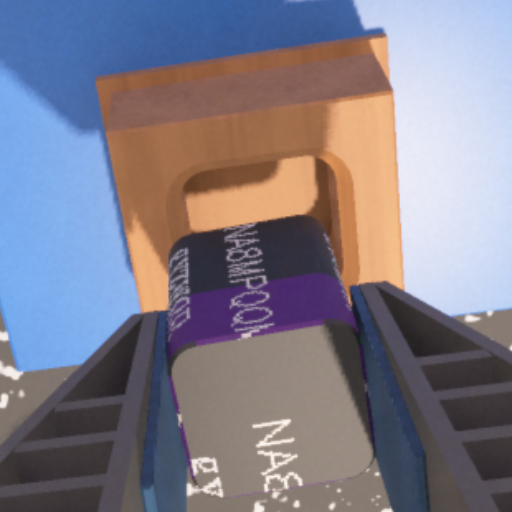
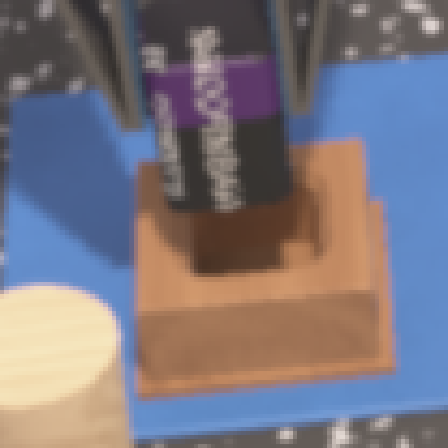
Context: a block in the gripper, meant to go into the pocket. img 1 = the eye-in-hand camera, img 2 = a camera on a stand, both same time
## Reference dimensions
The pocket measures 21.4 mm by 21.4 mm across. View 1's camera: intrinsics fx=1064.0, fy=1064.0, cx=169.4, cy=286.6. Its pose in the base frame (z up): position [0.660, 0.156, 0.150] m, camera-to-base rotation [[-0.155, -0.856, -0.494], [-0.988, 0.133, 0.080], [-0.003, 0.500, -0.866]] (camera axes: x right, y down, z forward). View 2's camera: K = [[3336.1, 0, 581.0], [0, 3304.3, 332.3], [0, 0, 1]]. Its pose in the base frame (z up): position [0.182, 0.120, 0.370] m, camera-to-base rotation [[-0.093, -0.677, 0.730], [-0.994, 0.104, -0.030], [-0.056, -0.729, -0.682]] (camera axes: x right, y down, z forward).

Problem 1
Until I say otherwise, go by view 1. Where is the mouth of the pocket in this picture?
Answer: (264, 240)

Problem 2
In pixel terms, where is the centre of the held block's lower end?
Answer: (255, 294)

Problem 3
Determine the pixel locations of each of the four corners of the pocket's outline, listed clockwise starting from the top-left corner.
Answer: (176, 180), (336, 157), (347, 295), (198, 315)

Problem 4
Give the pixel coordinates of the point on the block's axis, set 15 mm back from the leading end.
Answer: (264, 352)

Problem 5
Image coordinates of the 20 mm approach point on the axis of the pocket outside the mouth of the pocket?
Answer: (276, 316)

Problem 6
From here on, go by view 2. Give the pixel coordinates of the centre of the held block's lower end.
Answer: (228, 172)

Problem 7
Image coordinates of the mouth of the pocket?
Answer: (251, 221)

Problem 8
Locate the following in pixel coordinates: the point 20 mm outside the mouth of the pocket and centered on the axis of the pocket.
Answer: (235, 126)

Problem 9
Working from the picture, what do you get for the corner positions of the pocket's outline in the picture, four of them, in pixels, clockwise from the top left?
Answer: (184, 186), (315, 172), (319, 258), (185, 272)

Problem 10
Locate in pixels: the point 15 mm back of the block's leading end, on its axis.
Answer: (216, 96)

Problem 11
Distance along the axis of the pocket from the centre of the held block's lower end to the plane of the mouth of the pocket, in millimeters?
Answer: 11.9 mm

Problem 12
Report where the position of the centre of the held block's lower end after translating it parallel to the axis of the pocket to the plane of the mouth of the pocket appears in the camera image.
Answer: (237, 228)

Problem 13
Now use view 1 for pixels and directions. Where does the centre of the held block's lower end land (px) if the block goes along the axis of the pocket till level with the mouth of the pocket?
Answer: (249, 250)

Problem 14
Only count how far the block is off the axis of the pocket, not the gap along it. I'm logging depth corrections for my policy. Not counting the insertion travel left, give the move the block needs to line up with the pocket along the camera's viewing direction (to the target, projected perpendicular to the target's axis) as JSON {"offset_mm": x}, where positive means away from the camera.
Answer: {"offset_mm": -1.3}

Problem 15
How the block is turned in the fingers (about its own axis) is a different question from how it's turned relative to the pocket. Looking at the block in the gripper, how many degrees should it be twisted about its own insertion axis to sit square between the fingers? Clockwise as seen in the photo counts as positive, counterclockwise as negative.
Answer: 2°

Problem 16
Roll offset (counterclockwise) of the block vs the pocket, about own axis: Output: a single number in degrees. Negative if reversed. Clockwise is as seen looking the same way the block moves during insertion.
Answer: 2

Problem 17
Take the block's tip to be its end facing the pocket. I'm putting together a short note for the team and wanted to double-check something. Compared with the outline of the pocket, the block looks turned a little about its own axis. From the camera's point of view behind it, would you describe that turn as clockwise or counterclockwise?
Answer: Counterclockwise

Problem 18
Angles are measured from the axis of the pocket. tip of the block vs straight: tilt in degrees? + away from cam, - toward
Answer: +3°

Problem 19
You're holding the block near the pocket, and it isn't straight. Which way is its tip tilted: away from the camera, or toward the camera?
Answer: away

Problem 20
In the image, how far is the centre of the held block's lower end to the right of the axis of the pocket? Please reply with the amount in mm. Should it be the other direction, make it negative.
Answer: -2.2

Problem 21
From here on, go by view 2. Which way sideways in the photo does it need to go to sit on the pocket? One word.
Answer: right

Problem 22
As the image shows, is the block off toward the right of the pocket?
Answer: No

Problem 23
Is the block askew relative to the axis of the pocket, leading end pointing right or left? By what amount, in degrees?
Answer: left, 1°
